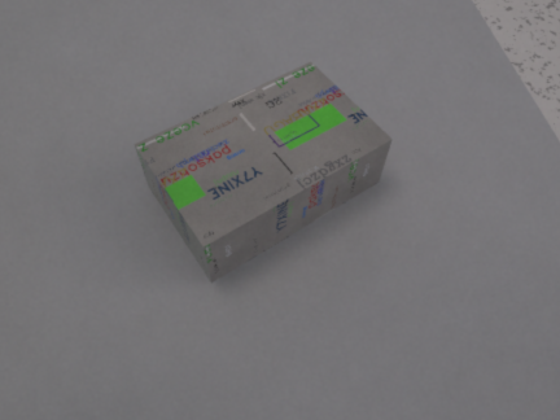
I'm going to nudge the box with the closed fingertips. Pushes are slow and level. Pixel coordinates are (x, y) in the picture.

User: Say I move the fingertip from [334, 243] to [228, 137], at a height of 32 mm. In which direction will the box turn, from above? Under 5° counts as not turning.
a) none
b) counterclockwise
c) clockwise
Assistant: c
